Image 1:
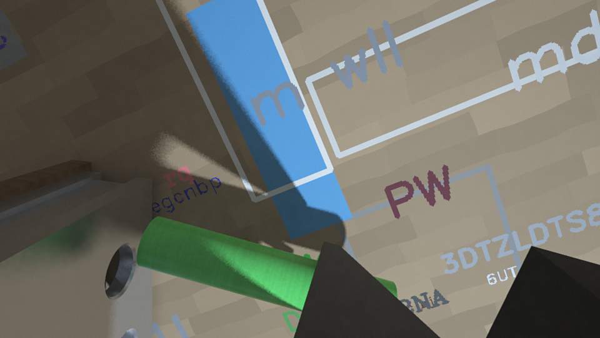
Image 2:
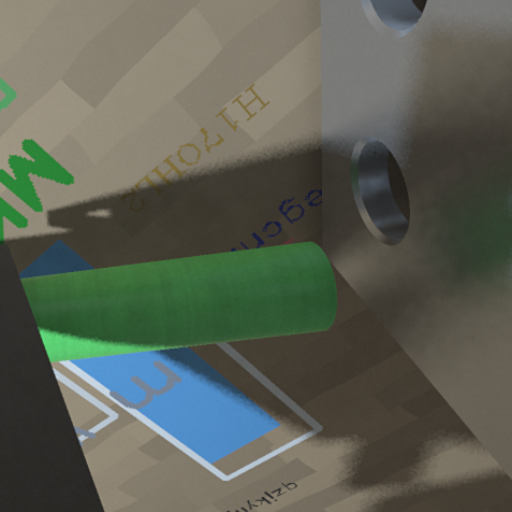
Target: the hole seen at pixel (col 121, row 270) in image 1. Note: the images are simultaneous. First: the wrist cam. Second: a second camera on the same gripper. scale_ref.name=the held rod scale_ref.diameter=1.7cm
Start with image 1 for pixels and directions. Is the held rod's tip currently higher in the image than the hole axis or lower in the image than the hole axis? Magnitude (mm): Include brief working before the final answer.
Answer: Tip at [150, 241], hole at [121, 270]
Gap along the axis ≈ 12.3 mm
Pushed straight in, it lands at [115, 236]
Its miss has a component of 33.5 px toward the top of the picture
Scale that way ≈ 3.06 px/mm
Offset = 33.5 / 3.06 = 10.9 mm
Answer: 10.9 mm higher

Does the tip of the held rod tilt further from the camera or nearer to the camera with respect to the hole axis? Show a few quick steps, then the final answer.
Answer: If it were straight, the held rod would be seen about 66° from end-on
It's seen about 70° from end-on
Its rear end leans 70 - 66 = 4° further from the camera, so its tip points nearer to the camera
Answer: Nearer

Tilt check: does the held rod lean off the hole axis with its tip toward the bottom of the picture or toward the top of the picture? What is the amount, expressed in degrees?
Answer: 8 degrees up

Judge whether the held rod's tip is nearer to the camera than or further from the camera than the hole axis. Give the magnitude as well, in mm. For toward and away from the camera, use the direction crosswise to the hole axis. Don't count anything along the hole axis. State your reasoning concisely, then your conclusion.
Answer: Image 1: tip at [150, 241], hole at [121, 270]
Image 2: tip at [314, 286], hole at [377, 191]
Let g be the gap along the axis, d the offset away from image 1's camera, and s the offset downward in image 1
s ≈ -11.0 mm
In image 1 it looks 5.9 mm out along the axis: 0.89 g + 0.45 d + 0.02 s = 5.9
In image 2 it looks 14.4 mm across the axis (down is positive): -0.92 d - 0.39 s = 14.4
Solving: g = 12.4 mm, d = -11.0 mm
Answer: 11.0 mm nearer

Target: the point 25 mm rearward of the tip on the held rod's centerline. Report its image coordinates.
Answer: [222, 261]

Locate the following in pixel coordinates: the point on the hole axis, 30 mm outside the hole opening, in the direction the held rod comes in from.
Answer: [204, 281]

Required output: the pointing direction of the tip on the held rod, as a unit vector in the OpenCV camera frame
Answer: [-0.96, -0.27, 0.00]

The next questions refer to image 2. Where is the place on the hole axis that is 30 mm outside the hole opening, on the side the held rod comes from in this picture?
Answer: [205, 235]

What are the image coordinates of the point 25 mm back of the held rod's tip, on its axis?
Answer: [180, 302]

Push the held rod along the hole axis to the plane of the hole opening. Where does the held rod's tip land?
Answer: [383, 270]

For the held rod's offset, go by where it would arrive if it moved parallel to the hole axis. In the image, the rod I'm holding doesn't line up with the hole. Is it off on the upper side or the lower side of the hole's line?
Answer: lower
